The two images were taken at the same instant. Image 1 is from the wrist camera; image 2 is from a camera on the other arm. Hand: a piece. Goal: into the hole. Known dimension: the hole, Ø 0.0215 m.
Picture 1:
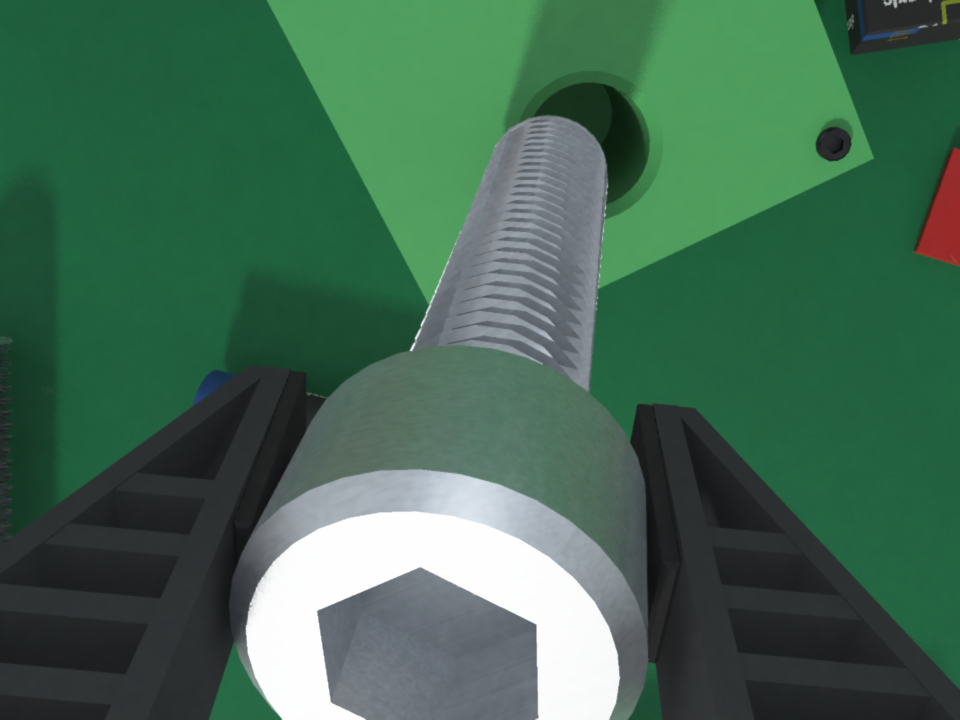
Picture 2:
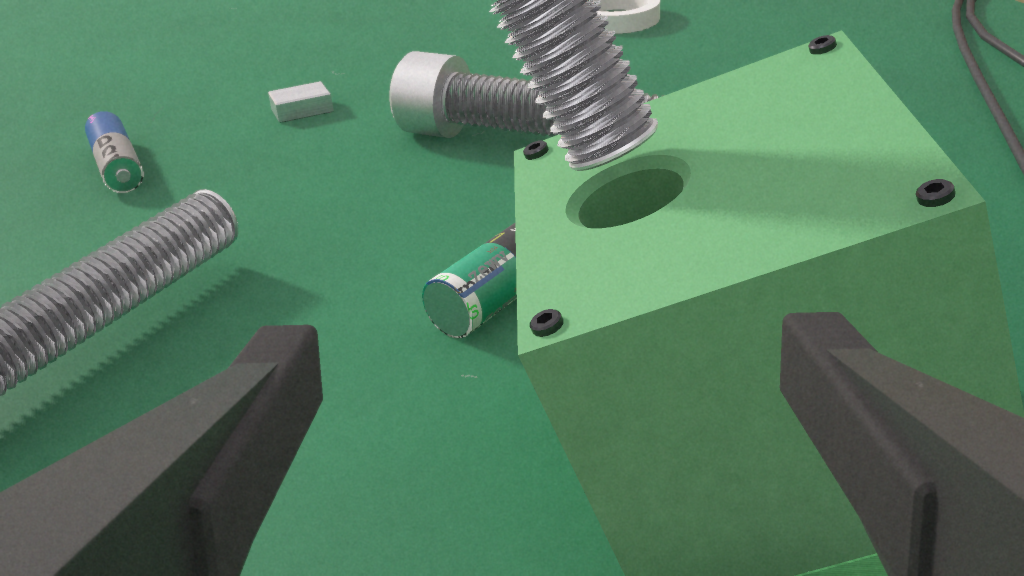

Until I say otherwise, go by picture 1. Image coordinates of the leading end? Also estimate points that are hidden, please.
(549, 171)
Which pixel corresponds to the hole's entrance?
(588, 147)
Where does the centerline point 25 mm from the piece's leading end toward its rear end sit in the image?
(536, 224)
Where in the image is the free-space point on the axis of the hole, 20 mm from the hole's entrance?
(599, 162)
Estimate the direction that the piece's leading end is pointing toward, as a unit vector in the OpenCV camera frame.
[0.13, -0.47, 0.87]
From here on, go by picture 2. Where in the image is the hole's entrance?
(627, 190)
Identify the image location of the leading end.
(614, 147)
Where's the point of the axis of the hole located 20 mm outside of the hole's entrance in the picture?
(592, 100)
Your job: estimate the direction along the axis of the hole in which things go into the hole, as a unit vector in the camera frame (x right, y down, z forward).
[0.37, 0.79, 0.49]
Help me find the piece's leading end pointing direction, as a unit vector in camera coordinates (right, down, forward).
[0.46, 0.83, 0.30]
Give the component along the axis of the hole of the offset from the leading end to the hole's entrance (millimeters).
6
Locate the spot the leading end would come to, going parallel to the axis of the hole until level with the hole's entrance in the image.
(624, 172)
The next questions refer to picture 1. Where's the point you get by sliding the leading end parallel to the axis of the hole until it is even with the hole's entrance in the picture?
(547, 166)
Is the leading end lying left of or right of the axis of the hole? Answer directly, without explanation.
left
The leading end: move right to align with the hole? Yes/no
yes
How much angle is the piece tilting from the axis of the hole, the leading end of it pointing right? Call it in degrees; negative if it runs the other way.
+7
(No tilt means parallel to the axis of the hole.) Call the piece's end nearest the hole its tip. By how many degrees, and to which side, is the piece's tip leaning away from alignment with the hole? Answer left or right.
7 degrees, right
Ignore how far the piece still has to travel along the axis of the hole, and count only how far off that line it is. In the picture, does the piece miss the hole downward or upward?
It misses downward in the picture.
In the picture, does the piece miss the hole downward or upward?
It misses downward in the picture.
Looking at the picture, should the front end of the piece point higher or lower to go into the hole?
lower
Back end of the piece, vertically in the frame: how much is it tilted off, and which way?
10°, down
